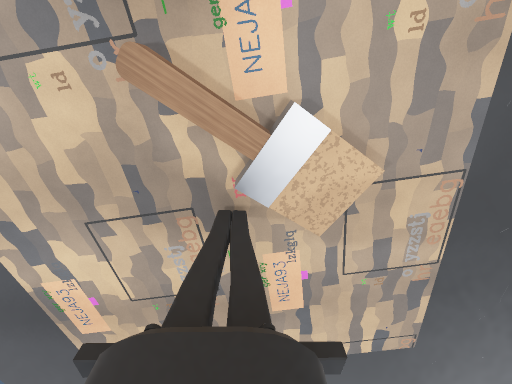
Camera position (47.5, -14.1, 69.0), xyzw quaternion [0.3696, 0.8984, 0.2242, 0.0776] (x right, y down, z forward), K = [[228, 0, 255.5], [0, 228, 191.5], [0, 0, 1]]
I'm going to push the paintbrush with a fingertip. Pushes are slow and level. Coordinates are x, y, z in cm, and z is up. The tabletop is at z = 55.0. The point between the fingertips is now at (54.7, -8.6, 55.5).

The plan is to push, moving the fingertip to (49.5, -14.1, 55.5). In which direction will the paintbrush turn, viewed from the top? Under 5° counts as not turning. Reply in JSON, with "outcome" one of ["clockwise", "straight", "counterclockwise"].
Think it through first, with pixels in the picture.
The push goes from (232, 215) to (222, 100).
In the picture, it goes mostly up.
The center of mass is at (275, 154).
The push's line passes left of the center of mass.
Pushing up, left of the center of mass, turns it clockwise.
Answer: {"outcome": "clockwise"}

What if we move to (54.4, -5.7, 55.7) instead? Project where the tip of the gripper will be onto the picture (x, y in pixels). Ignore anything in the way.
(263, 237)
